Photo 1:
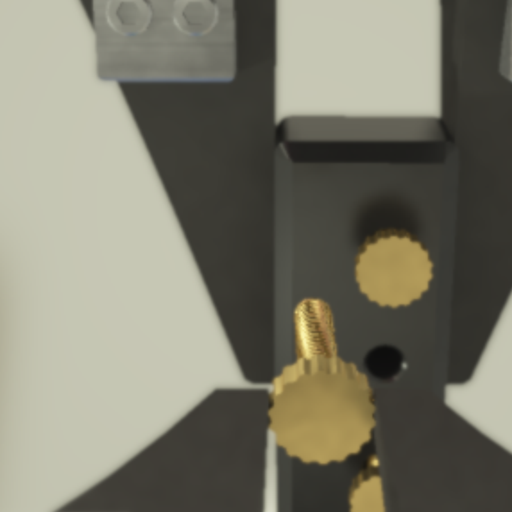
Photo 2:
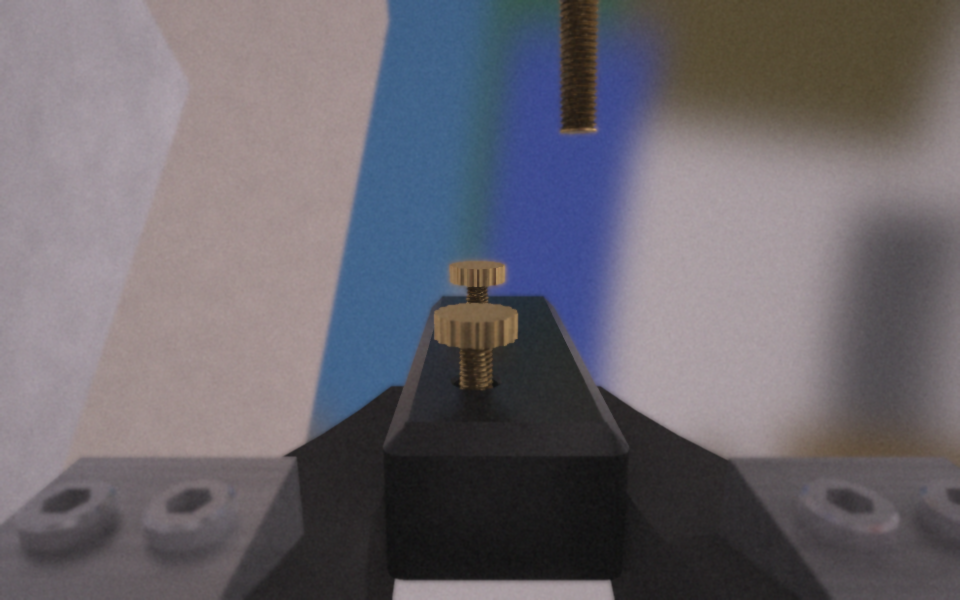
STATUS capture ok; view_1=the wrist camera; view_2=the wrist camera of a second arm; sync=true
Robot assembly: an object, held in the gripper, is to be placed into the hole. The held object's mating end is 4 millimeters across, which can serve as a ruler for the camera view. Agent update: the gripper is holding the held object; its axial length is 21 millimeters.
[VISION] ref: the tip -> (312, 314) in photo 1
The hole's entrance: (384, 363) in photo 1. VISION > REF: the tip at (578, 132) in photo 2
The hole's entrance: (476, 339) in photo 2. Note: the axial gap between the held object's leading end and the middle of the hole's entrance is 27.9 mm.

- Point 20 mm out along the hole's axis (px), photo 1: (397, 440)
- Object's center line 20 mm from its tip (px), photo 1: (321, 414)
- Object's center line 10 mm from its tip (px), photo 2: (578, 28)
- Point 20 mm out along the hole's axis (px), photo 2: (476, 200)
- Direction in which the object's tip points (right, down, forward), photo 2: [0.02, 0.98, 0.18]
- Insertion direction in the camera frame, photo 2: [0.00, 0.98, 0.22]
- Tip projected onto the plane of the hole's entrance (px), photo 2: (569, 390)
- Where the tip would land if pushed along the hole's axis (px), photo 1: (309, 225)

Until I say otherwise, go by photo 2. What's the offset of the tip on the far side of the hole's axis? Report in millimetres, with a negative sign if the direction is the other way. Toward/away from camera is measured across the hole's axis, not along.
-19.5

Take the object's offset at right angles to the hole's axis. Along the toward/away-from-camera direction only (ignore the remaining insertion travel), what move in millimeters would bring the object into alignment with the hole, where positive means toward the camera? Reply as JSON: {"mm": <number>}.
{"mm": -19.5}

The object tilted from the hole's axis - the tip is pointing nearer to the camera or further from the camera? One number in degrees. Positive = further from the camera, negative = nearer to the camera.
-2

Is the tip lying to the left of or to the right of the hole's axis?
Right

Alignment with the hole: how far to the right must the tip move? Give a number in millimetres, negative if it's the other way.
-11.8
